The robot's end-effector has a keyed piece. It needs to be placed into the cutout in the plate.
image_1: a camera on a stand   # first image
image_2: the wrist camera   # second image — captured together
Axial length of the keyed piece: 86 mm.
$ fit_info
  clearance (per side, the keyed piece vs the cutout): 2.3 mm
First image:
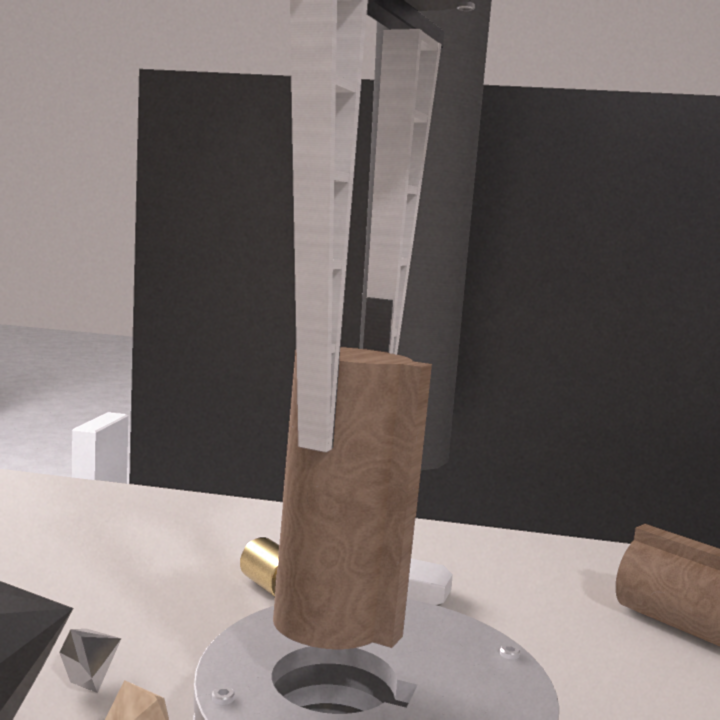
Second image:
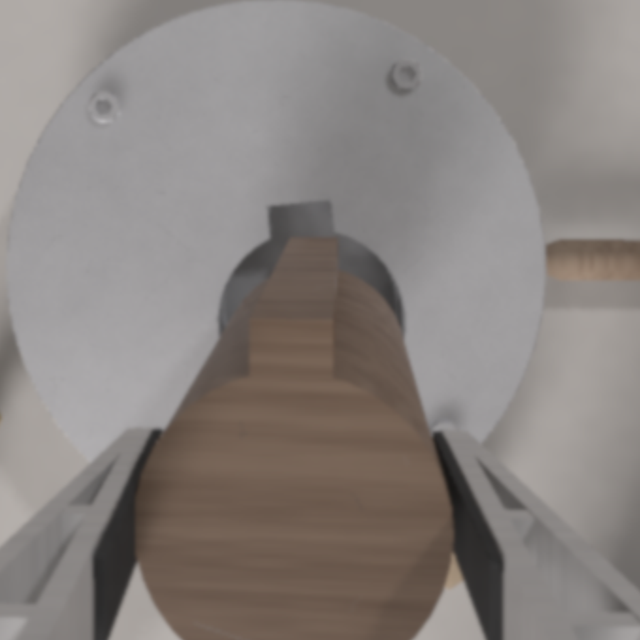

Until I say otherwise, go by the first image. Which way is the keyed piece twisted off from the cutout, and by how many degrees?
Clockwise, 6°
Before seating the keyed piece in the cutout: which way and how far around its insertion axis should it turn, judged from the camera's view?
counterclockwise 6°
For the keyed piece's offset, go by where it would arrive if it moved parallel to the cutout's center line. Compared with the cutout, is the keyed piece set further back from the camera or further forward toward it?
Further back
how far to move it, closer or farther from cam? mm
closer, 1.0 mm
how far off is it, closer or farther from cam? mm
farther, 1.0 mm
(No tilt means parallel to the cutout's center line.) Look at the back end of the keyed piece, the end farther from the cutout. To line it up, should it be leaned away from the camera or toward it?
Toward it
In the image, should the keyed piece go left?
No
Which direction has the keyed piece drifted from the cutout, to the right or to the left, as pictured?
It has drifted to the left.
